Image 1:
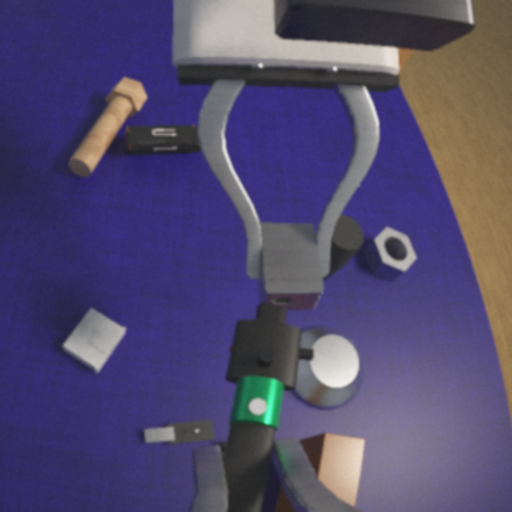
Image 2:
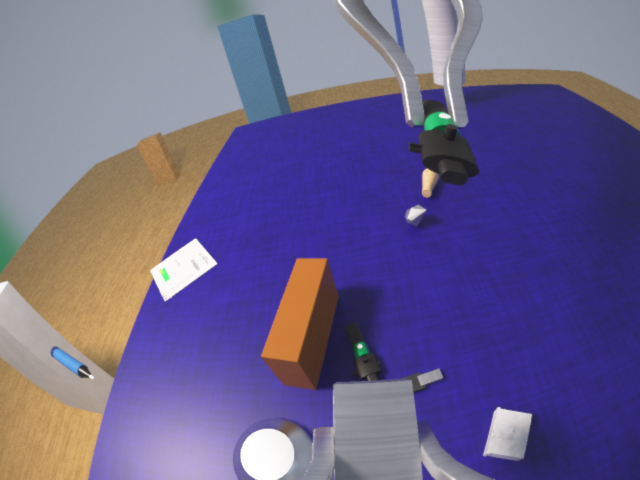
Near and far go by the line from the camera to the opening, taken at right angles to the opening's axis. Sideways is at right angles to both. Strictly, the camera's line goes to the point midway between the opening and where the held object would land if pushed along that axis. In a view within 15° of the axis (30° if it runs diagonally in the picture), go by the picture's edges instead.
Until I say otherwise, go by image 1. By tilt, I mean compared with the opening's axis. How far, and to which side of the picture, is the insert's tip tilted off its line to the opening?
10.4° to the right
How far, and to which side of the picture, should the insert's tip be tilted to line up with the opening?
10.4° to the left
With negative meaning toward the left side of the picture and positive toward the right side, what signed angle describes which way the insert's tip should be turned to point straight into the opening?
-10.4°
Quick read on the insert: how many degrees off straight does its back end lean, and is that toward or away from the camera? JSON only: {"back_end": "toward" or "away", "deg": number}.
{"back_end": "toward", "deg": 2.6}
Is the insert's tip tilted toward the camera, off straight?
No.
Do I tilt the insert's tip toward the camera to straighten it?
Yes.
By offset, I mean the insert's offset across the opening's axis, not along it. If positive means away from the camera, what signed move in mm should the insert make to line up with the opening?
+64 mm
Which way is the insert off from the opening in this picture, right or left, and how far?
Left, 4 mm
